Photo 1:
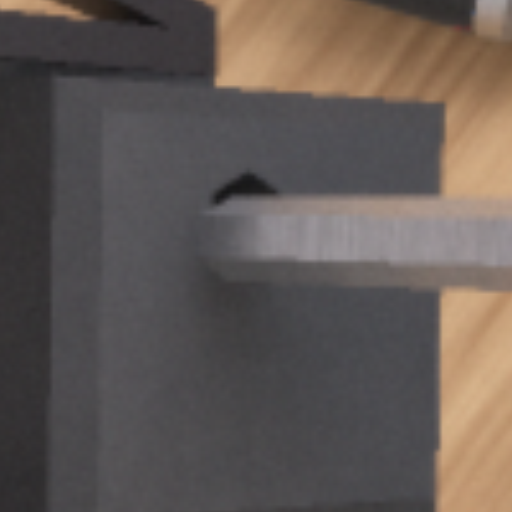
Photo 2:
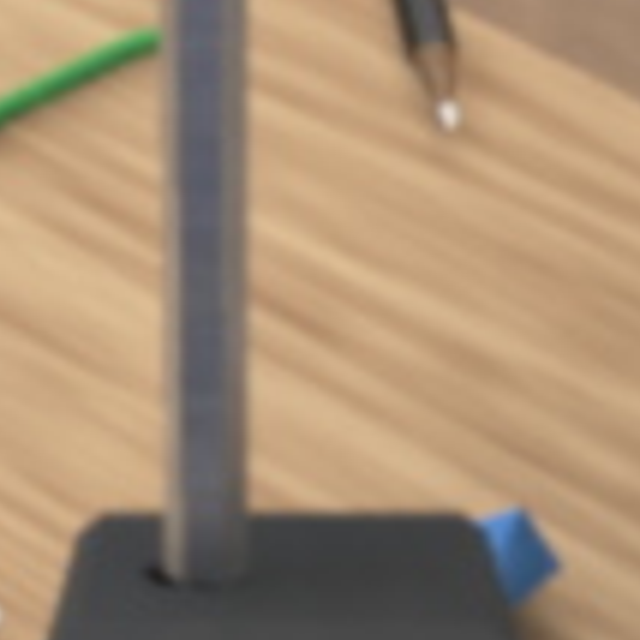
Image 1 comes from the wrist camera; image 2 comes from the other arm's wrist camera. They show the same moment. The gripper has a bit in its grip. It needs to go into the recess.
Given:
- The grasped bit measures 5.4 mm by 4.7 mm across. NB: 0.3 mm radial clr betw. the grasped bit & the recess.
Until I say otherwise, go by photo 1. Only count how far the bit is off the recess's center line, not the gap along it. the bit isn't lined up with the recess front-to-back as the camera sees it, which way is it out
forward, toward the camera

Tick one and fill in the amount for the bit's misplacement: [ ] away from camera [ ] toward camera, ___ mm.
Toward camera, 1.6 mm

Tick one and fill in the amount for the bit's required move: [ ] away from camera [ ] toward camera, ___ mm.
Away from camera, 1.6 mm

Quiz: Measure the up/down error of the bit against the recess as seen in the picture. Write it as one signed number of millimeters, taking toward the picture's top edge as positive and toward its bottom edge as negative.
-1.4 mm

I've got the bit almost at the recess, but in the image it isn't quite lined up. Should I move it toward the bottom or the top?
top
